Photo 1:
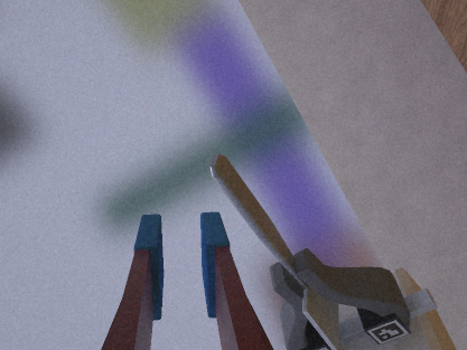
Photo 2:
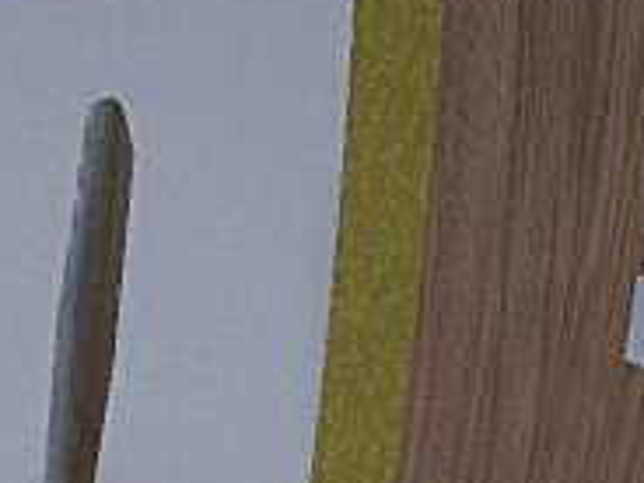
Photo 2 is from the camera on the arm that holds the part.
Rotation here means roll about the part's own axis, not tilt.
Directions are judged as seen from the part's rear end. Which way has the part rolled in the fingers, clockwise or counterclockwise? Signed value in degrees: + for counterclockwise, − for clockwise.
14
